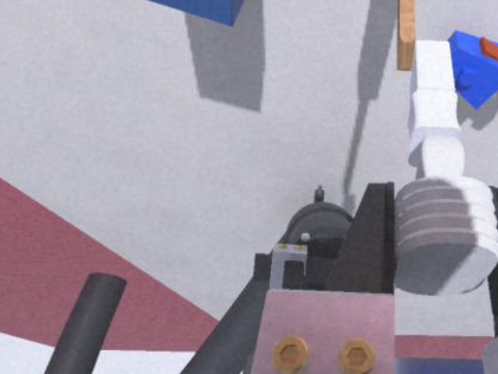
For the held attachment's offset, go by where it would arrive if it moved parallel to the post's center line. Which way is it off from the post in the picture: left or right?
Right

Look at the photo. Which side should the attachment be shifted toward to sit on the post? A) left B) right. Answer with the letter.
A
